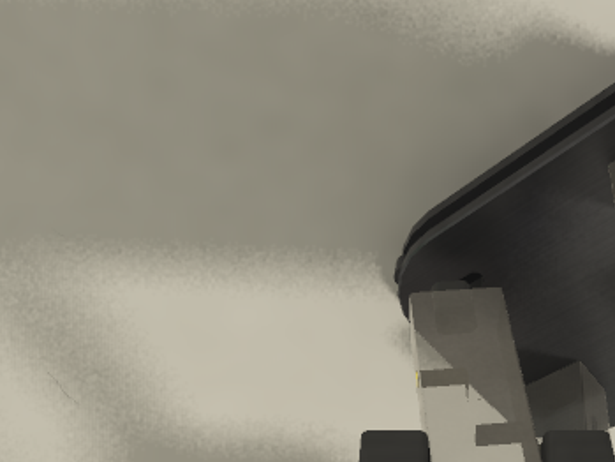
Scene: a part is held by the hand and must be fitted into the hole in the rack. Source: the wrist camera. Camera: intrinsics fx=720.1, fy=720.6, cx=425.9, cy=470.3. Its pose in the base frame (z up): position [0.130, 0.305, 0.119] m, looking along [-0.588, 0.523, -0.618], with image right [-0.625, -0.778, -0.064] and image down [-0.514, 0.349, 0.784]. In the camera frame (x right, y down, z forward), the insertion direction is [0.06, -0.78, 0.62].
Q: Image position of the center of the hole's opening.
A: x=466, y=285

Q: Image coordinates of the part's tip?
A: x=450, y=287

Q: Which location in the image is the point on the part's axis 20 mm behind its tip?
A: x=465, y=372

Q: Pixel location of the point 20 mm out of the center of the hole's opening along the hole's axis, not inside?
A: x=463, y=360

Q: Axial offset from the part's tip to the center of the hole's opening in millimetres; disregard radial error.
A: 6 mm

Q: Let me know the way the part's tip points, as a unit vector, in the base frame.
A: [0.16, 0.08, -0.98]

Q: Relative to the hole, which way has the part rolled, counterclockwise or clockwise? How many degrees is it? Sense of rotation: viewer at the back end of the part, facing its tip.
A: clockwise, 39°

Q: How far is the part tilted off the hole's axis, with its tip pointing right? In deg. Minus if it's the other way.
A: -9

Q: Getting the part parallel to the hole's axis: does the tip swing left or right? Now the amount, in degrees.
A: right, 9°

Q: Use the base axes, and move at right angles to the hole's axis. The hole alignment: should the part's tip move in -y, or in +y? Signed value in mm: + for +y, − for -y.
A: 0

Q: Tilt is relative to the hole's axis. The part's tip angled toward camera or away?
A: toward

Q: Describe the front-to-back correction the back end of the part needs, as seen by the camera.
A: Leaning toward the camera

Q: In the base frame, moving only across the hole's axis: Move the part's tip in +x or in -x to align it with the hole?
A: -x

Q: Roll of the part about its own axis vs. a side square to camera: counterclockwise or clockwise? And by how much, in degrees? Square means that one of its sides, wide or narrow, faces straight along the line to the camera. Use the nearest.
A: clockwise, 10°

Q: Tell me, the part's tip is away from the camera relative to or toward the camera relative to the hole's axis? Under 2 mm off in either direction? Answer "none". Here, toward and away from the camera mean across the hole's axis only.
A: toward

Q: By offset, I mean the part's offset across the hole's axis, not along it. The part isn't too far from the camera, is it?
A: No, it isn't.
